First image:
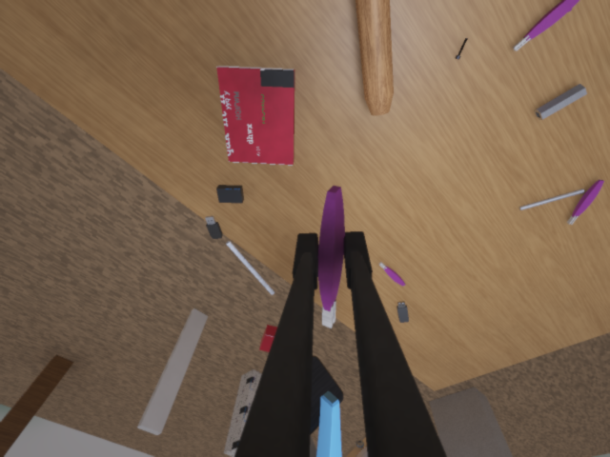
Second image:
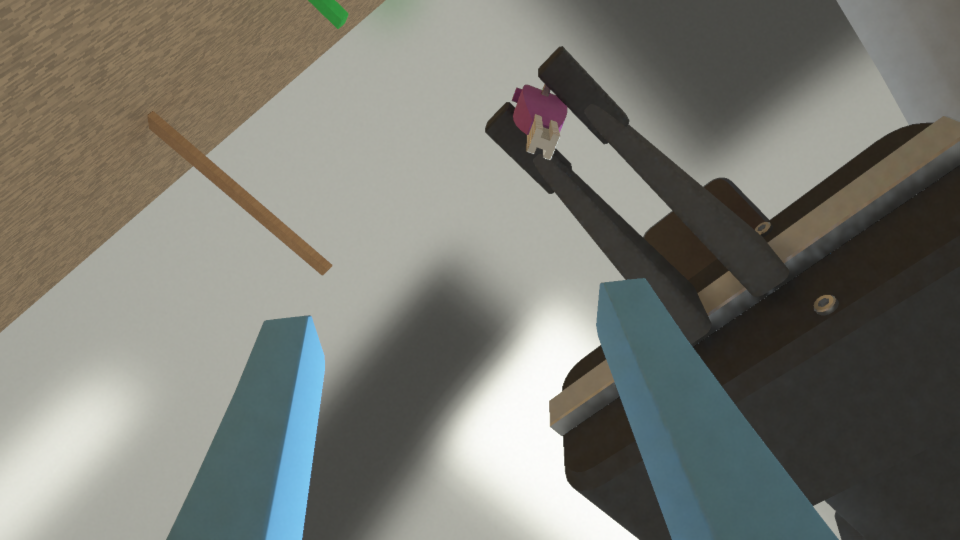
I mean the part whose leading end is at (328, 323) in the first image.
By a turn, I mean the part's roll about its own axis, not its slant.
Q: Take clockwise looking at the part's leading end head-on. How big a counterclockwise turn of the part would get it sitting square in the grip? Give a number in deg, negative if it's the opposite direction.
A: -24
